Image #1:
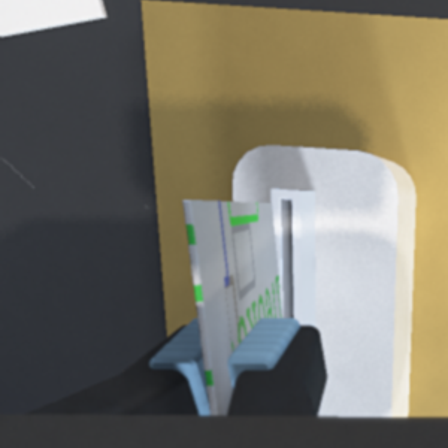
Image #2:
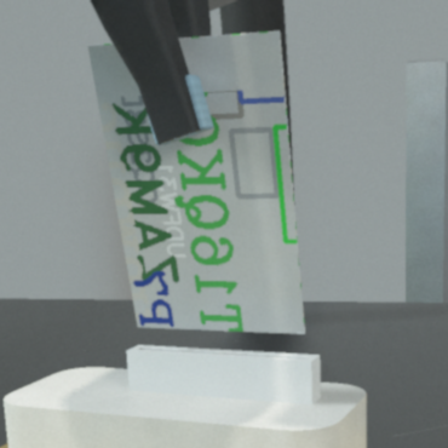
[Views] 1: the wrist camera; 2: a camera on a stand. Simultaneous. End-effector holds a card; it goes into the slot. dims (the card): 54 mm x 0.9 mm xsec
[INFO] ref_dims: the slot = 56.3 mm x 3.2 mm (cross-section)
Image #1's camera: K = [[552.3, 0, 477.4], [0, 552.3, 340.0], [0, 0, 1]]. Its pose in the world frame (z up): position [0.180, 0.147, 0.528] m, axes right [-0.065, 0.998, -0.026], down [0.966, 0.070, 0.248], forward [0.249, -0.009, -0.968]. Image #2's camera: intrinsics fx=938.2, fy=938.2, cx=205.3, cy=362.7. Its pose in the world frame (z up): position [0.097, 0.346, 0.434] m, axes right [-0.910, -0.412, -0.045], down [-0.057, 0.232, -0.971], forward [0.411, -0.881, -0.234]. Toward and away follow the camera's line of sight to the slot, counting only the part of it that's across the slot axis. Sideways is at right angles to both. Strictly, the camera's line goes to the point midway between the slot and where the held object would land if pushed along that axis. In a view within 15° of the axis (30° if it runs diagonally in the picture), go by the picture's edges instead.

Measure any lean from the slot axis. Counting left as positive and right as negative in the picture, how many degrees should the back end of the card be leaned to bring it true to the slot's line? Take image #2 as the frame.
-5°
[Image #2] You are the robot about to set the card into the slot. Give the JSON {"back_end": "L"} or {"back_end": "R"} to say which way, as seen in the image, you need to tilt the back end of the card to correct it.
{"back_end": "R"}
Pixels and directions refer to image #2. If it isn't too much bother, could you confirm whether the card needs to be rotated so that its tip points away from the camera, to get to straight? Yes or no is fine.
No
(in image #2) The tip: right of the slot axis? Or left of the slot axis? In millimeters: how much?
0 mm
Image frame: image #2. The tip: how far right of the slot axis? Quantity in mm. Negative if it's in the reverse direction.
0
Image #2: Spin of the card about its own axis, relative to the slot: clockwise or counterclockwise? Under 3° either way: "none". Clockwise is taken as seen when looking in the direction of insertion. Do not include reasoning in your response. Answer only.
Counterclockwise
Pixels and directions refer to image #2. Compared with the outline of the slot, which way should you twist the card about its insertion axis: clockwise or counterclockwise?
Twist it clockwise.
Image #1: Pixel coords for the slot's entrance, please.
(287, 298)
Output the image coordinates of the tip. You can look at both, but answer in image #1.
(279, 302)
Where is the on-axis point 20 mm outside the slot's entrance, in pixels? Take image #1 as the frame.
(259, 311)
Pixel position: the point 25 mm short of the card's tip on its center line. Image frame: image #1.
(268, 320)
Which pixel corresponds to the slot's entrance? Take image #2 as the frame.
(220, 352)
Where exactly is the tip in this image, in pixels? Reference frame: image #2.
(218, 330)
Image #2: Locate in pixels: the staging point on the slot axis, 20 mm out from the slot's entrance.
(217, 288)
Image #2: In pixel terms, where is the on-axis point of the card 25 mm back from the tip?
(208, 254)
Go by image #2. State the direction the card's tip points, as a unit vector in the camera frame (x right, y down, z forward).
[0.12, 0.88, 0.47]
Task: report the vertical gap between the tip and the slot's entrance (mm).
7
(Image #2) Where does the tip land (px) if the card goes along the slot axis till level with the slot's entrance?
(219, 353)
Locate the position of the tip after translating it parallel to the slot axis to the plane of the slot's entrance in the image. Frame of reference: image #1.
(288, 298)
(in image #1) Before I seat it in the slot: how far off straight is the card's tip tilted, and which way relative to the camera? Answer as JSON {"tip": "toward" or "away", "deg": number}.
{"tip": "away", "deg": 14}
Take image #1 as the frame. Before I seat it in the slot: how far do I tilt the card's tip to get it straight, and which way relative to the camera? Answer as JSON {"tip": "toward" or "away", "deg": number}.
{"tip": "toward", "deg": 14}
